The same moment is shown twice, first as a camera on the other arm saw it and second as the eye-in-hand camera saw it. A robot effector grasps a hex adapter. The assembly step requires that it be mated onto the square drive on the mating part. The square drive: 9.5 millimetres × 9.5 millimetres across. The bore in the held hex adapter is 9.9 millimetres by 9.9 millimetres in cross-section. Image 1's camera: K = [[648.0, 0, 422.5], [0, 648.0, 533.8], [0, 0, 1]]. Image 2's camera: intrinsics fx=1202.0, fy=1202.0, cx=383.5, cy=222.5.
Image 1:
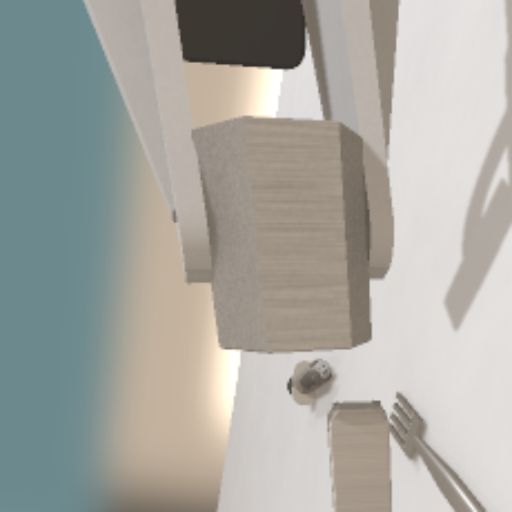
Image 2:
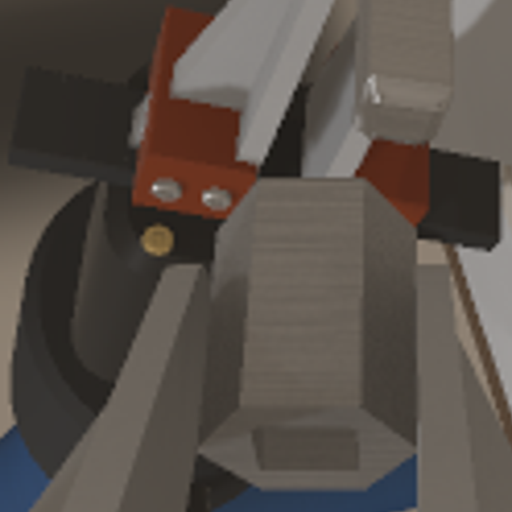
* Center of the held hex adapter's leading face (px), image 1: (298, 344)
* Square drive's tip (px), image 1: (356, 405)
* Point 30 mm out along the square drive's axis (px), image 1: (345, 191)
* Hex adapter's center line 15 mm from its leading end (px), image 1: (288, 227)
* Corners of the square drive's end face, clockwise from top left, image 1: (332, 401), (379, 399), (383, 409), (332, 412)
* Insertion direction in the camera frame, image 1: [0.01, 0.92, 0.40]
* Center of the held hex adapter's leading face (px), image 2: (317, 228)
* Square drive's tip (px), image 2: (402, 123)
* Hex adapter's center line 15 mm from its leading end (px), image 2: (311, 352)
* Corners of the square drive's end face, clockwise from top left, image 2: (375, 96), (446, 106), (429, 149), (360, 139)
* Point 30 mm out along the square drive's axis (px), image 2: (402, 374)
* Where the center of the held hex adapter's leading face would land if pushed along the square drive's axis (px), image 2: (320, 150)
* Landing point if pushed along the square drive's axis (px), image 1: (304, 417)

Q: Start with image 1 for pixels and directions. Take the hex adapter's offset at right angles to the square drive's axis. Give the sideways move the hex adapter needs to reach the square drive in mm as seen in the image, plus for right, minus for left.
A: +8.0 mm

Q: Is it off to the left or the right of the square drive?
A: left

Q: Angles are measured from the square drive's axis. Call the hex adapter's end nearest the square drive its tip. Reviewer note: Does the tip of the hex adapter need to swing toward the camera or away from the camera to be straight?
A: The tip needs to swing 2° away from the camera.

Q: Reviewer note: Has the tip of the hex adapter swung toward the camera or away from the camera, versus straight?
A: The tip has swung 2° toward the camera.

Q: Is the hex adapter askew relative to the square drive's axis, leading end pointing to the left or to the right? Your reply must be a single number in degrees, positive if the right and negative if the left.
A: 0

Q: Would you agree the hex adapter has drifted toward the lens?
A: Yes

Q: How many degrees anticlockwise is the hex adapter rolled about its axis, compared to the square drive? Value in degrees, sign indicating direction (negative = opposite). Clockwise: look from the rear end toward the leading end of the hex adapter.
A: 13
